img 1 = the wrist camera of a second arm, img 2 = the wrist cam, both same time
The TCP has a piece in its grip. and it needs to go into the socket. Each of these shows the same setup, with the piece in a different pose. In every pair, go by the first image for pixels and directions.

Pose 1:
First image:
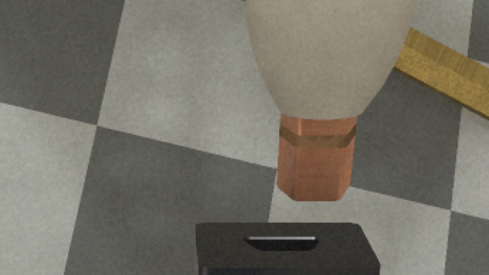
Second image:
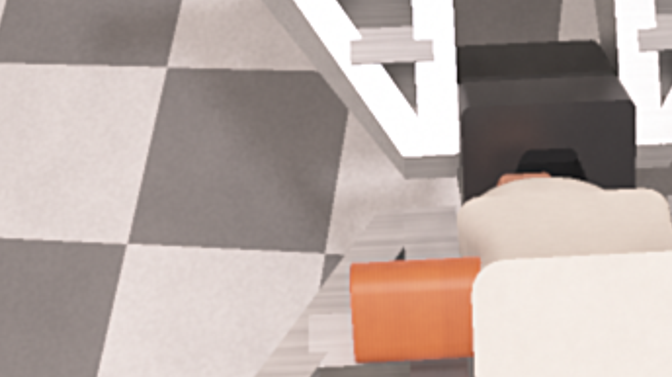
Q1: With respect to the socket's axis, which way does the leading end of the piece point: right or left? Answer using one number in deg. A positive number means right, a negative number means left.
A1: -1
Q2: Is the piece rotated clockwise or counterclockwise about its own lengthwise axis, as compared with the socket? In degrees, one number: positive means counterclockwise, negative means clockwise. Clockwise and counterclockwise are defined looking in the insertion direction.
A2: 0
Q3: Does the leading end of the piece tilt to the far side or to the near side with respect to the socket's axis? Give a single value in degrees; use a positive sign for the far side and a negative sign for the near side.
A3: +9
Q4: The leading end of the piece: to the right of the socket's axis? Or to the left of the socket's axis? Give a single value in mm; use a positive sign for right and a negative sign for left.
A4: +2.4

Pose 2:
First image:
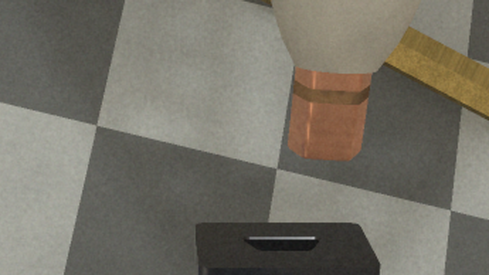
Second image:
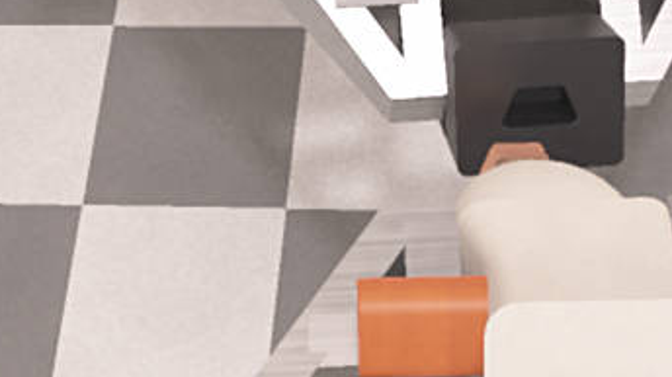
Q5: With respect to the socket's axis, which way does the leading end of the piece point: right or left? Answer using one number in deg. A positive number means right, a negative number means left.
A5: -3
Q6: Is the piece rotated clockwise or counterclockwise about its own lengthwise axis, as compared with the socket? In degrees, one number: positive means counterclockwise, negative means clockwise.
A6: -3
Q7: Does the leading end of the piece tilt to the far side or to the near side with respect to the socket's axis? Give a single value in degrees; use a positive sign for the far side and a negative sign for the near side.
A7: +3
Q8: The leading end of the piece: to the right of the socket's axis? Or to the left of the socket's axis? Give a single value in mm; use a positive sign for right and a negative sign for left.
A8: +3.1
